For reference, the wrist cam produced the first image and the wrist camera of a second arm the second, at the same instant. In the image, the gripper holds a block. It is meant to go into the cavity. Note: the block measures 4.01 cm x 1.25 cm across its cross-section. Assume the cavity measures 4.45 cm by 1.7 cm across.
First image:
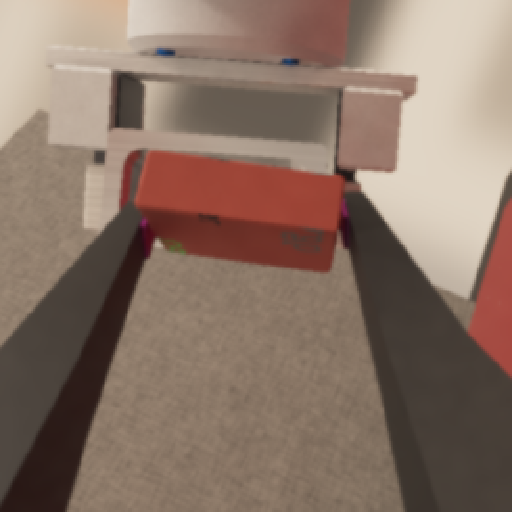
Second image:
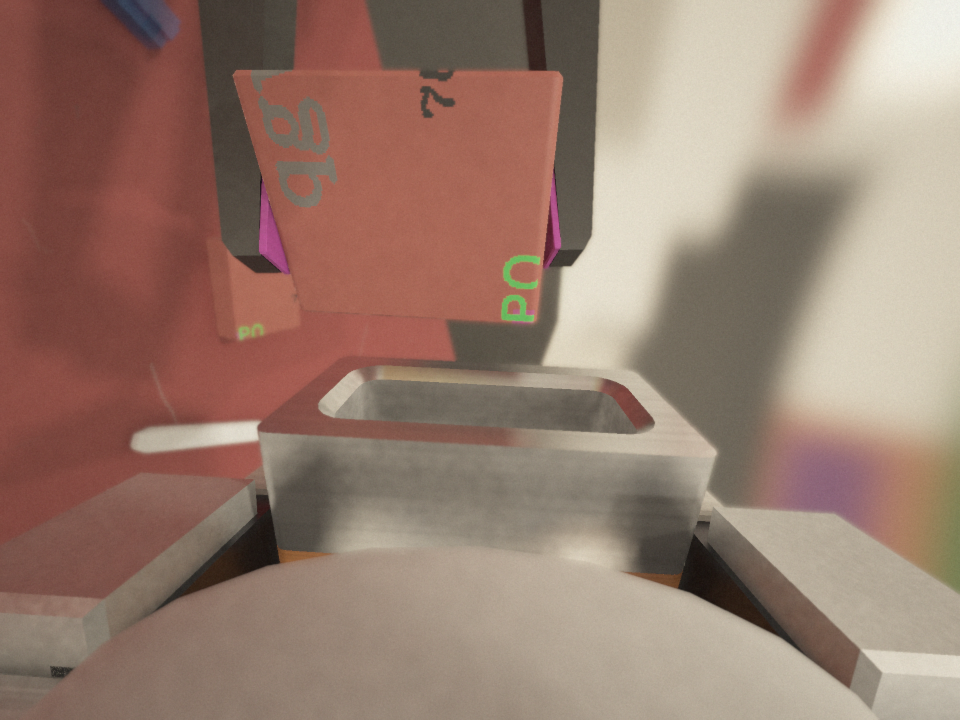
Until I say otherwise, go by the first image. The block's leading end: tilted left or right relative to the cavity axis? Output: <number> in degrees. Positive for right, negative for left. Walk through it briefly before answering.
Leading end at [251, 238]
30 mm back along its center line: [242, 194]
If it were straight, that would be at [235, 234]
The difference has a component of 6.0 px right
At about 5.05 px/mm, that's 6.0 / 5.05 = 1.2 mm
Its rear end leans asin(1.2 / 30) = 2° that way, so its leading end points left
Final answer: -2

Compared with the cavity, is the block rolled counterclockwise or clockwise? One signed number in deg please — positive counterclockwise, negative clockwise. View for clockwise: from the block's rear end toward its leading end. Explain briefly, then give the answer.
Across its leading end, its midline runs from [171, 227] to [331, 249]
Matched to the cavity, that would run from [170, 232] to [331, 244]
So it's rolled about 3° clockwise
Final answer: -3

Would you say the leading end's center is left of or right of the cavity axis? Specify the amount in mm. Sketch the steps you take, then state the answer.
Leading end at [251, 238], cavity at [213, 193]
Gap along the axis ≈ 11.9 mm
Pushed straight in, it lands at [256, 239]
Its miss has a component of 43.2 px right
Scale that way ≈ 3.85 px/mm
Offset = 43.2 / 3.85 = 11.2 mm
Final answer: Right, 11.2 mm

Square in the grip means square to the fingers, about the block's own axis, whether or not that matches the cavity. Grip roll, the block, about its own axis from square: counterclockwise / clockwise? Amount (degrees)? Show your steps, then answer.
Across its leading end, its midline runs from [171, 227] to [331, 249]
Square in the fingers, that would run from [169, 242] to [331, 234]
So it's rolled about 11° clockwise
Final answer: Clockwise, 11 degrees

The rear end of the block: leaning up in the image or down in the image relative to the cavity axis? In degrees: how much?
Up, 15 degrees

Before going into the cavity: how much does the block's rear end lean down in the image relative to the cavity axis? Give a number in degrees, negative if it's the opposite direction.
-15

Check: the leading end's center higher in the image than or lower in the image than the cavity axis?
Lower

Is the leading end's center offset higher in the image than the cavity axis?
No
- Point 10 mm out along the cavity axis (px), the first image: [207, 189]
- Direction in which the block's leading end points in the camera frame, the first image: [-0.06, 0.34, 0.94]
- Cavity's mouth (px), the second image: [486, 393]
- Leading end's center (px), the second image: [423, 303]
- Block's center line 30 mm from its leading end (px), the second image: [405, 97]
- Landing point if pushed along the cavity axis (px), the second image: [423, 365]

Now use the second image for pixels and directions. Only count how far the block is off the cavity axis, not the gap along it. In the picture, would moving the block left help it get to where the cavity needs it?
No

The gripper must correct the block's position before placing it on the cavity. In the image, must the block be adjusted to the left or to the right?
To the right
